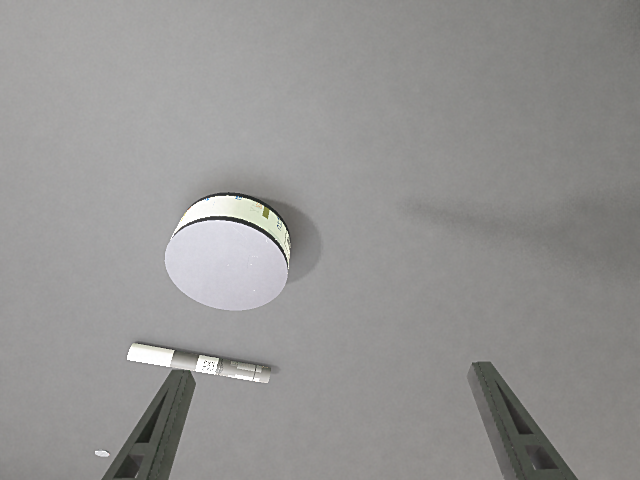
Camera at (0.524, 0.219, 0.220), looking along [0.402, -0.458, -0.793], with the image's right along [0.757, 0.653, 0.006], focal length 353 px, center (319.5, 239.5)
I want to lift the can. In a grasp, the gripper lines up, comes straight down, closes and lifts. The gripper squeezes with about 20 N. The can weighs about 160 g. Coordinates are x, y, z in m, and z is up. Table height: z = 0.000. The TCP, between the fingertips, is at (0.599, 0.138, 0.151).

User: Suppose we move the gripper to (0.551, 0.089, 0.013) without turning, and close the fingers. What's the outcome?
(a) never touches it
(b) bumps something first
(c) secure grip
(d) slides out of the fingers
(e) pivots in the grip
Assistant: a
